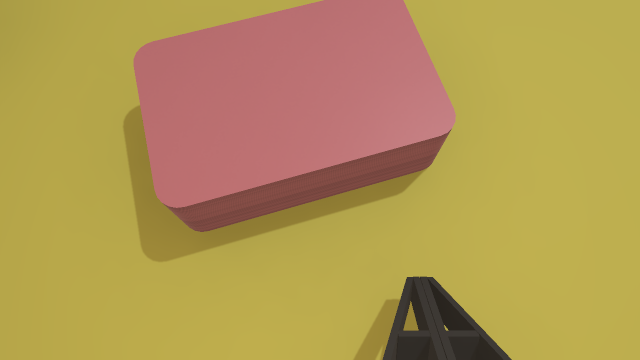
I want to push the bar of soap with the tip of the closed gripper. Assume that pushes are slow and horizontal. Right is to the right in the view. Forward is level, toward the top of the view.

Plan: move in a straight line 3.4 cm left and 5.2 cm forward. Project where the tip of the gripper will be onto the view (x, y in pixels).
(298, 124)

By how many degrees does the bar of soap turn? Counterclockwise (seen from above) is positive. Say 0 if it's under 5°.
0
